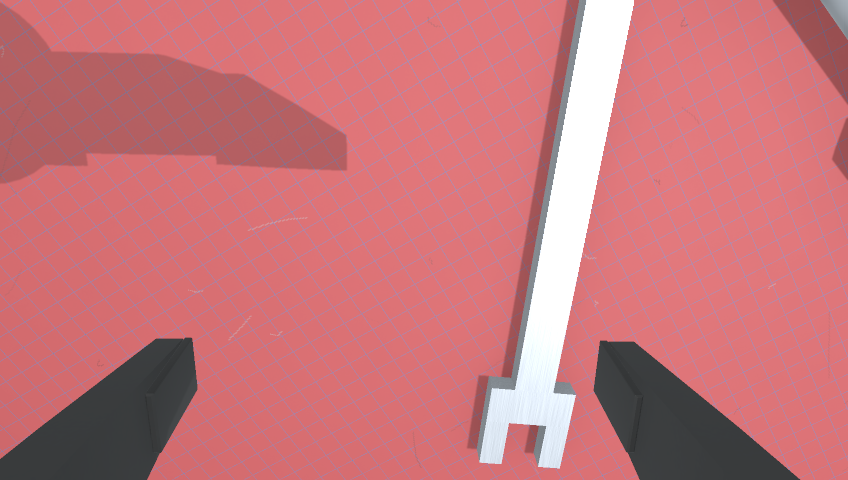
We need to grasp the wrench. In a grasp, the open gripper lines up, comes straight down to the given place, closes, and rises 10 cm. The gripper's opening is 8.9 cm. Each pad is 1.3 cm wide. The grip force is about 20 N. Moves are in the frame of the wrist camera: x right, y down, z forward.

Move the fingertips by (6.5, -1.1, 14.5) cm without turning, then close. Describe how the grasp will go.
It's held firmly, and lifts cleanly.
